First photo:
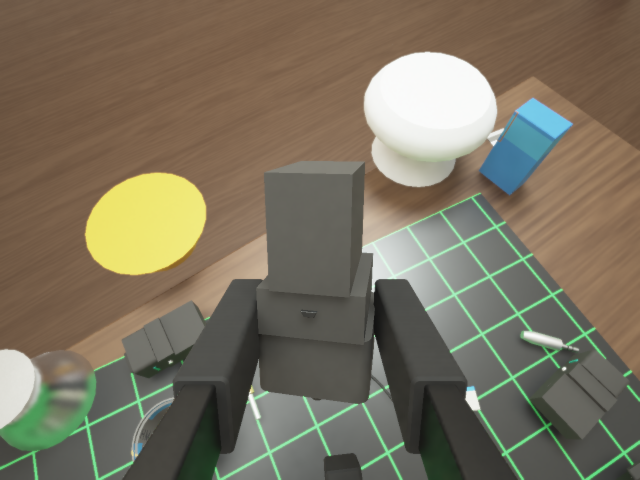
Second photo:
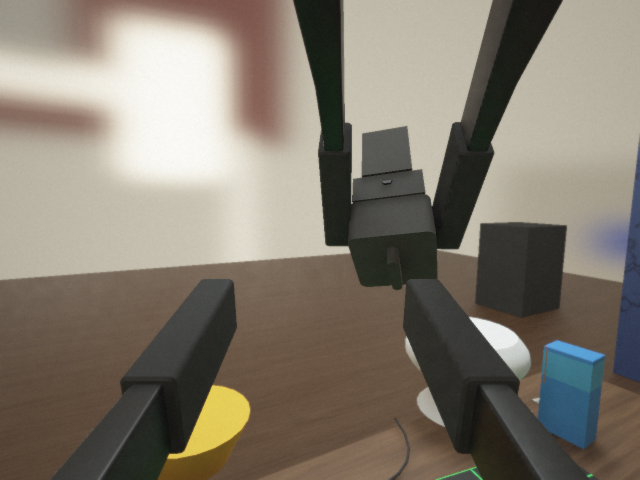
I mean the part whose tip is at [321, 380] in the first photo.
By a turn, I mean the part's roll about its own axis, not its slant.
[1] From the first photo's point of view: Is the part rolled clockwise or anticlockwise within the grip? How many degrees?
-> Clockwise, 11°

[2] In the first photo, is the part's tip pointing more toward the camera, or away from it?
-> Away

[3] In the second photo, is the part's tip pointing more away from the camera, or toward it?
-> Toward
